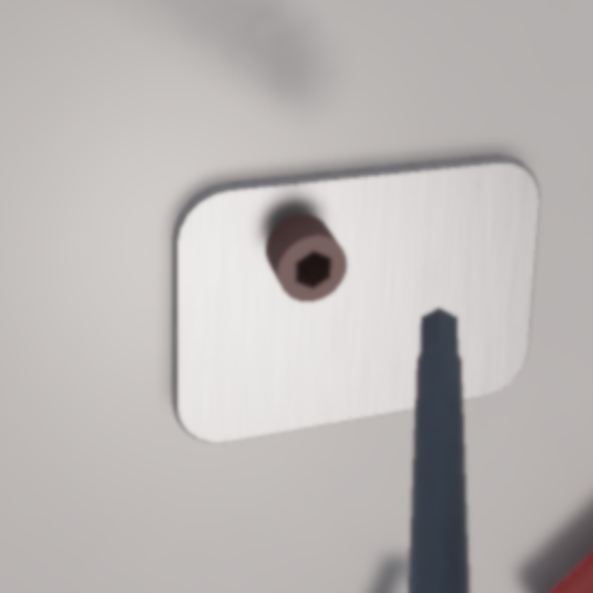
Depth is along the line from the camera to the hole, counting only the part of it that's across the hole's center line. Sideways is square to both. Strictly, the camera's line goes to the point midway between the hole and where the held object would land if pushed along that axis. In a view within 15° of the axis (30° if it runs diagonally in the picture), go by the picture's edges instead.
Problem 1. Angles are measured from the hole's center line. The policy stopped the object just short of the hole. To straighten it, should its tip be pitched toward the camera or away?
Its tip should be pitched toward the camera.
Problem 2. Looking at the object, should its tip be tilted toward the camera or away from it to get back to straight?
toward
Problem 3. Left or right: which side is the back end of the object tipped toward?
Left
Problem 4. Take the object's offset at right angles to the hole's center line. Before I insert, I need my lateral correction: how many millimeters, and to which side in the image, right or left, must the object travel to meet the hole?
10 mm, left
